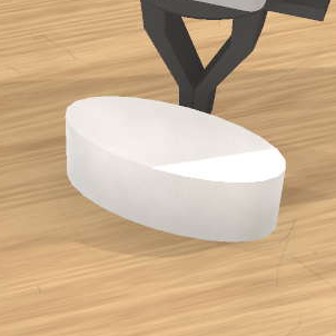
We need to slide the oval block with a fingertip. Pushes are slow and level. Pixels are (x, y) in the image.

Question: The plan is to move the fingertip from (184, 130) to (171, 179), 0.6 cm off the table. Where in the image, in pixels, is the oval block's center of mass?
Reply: (170, 167)

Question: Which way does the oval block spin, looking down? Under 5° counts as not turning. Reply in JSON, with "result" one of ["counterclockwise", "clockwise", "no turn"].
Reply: {"result": "no turn"}
